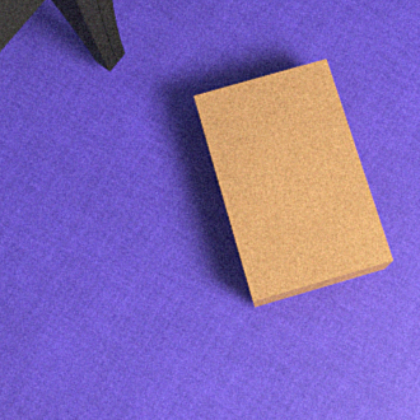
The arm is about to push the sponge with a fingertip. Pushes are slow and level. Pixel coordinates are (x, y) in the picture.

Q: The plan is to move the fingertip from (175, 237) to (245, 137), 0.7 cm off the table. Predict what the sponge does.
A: It slides, and turns clockwise by about 25° (seen from above).
